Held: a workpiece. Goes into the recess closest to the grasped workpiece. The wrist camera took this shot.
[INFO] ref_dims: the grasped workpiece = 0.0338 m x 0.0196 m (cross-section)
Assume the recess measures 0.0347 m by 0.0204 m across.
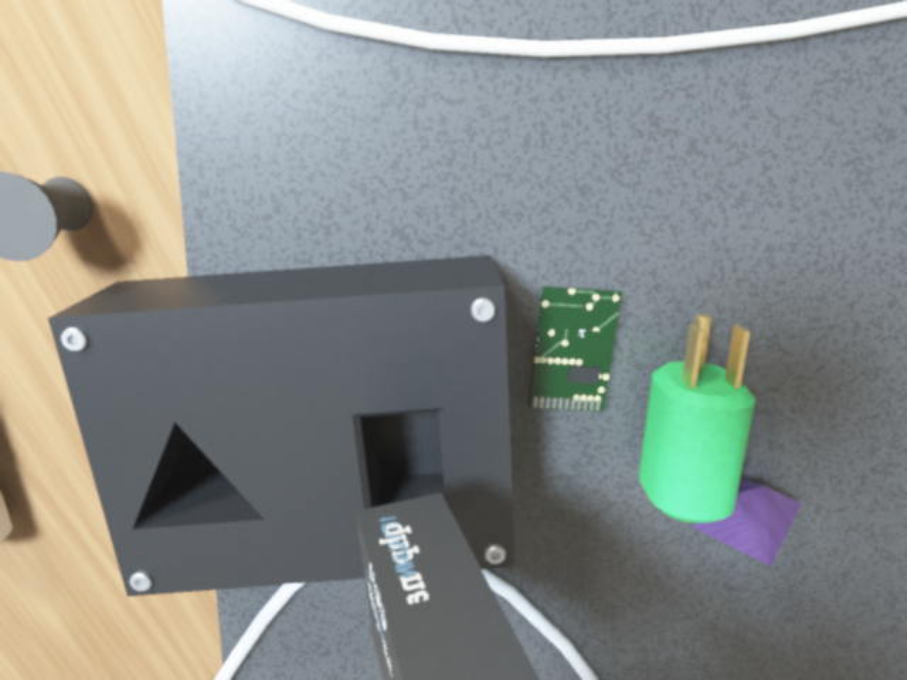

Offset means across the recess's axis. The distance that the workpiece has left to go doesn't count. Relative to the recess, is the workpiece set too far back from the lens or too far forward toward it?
Too far back from the lens, 8.0 mm.
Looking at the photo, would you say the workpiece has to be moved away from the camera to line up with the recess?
No
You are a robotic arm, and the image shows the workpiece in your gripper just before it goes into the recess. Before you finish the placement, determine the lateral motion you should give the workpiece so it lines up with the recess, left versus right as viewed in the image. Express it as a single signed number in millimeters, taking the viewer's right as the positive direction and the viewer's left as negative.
-1.5 mm
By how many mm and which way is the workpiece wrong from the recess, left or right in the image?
1.5 mm right
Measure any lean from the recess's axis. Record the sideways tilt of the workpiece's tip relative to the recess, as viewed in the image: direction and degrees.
Left, 15°
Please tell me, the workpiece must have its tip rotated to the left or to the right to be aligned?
To the right.
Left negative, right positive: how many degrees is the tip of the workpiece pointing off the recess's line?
-15°
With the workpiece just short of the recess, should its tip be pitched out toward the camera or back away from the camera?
Out toward the camera
